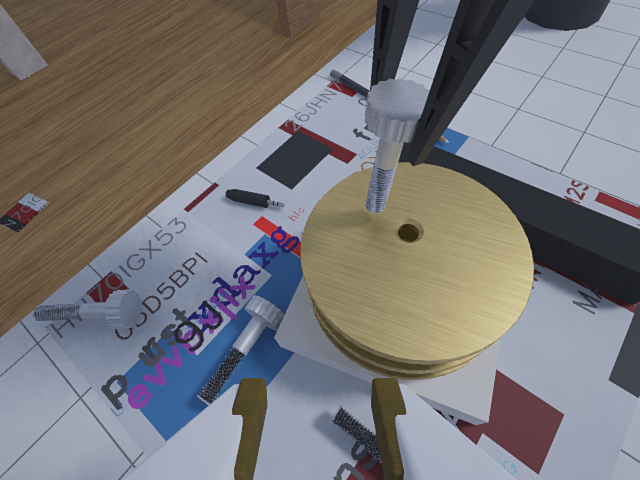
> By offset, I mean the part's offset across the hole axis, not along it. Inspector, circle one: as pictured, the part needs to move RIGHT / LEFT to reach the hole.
Right
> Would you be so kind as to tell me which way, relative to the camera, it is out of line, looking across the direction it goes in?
Away from the camera
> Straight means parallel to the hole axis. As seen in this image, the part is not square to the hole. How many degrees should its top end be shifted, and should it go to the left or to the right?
5.6 degrees, to the left
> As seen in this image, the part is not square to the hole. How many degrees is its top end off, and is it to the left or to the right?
5.6 degrees, to the right
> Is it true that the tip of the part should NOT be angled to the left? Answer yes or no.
yes
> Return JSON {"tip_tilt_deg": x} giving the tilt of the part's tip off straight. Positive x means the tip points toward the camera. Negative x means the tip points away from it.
{"tip_tilt_deg": 1.7}
